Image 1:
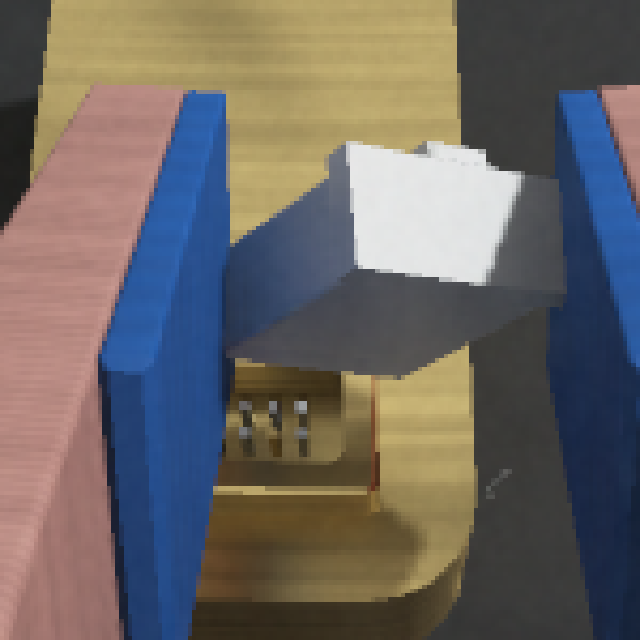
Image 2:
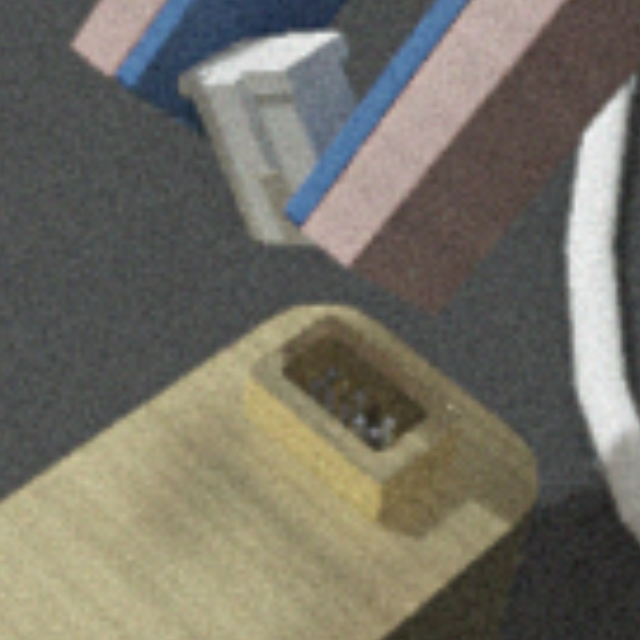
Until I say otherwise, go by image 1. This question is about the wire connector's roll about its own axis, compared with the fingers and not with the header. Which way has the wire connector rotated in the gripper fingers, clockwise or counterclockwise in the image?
Counterclockwise

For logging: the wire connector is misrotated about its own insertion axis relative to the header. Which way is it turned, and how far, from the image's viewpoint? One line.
counterclockwise 5 degrees

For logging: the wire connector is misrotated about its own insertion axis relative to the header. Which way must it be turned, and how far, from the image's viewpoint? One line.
clockwise 5 degrees

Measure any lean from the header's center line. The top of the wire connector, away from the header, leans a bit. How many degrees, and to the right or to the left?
33° to the right

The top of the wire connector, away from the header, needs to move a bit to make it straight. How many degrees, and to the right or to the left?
33° to the left

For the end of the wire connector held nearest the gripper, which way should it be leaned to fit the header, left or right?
left

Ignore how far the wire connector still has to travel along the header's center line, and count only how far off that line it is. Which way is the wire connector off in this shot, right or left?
It's off to the right.

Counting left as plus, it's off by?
-5 mm
